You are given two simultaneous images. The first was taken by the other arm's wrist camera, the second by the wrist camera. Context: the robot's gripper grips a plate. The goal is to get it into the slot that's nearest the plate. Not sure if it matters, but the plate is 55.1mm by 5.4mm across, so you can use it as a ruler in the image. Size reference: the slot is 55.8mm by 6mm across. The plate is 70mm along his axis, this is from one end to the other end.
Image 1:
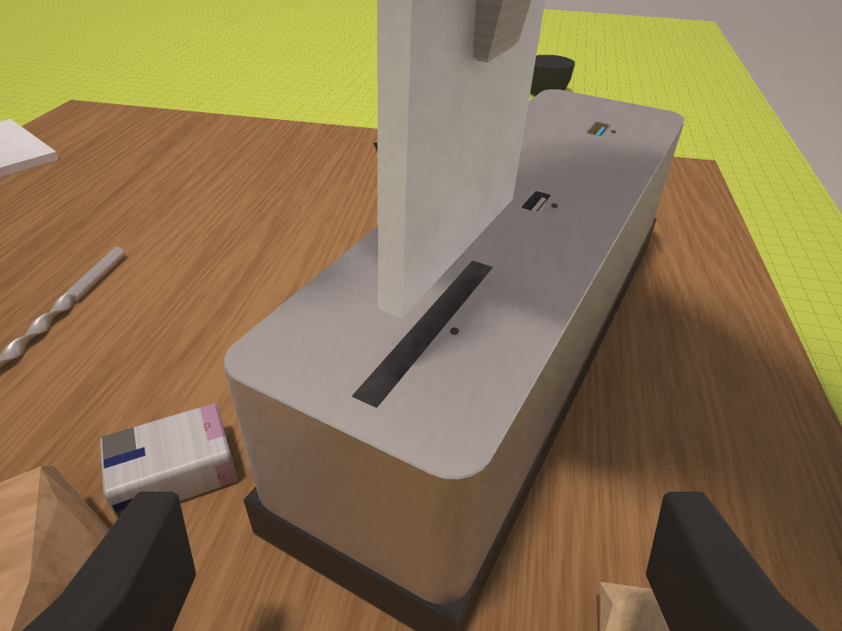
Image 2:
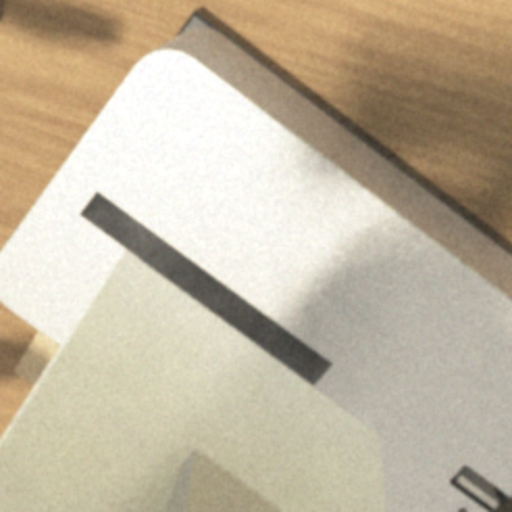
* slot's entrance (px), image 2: x=207, y=290
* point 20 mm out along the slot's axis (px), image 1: x=434, y=249
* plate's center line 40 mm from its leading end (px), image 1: x=472, y=61
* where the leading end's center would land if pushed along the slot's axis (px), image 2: x=250, y=320

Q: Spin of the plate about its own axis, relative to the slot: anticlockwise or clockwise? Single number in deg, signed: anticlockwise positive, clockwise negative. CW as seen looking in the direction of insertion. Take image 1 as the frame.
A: 0
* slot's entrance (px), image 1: x=431, y=323
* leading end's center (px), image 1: x=454, y=247
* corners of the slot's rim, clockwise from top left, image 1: x=472, y=260, x=493, y=267, x=376, y=408, x=351, y=396
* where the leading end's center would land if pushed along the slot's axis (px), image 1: x=450, y=299
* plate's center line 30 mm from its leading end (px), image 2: x=225, y=451

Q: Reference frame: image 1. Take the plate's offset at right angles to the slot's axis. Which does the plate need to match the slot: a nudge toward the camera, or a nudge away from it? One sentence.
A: It needs a nudge toward the camera.

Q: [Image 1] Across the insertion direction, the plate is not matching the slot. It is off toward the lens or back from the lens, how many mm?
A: Back from the lens, 9 mm.
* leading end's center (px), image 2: x=244, y=354
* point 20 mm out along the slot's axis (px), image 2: x=193, y=333
